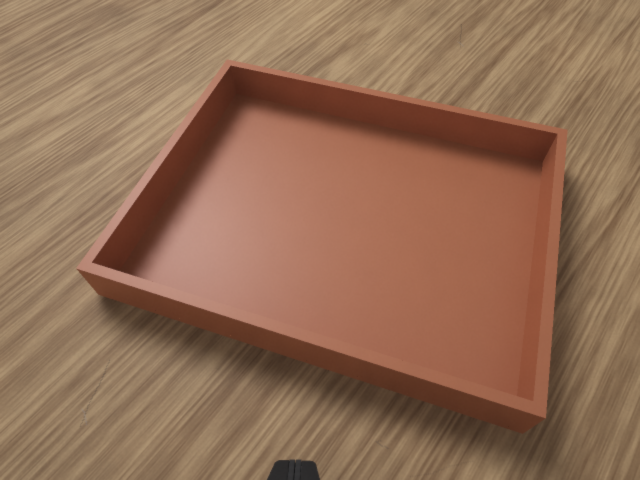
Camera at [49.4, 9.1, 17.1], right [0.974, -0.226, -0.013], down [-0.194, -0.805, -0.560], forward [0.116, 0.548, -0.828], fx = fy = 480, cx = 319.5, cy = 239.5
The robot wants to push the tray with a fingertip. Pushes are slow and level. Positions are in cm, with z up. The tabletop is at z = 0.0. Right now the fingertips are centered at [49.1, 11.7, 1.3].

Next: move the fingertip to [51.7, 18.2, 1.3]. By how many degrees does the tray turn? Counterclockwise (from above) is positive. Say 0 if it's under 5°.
0
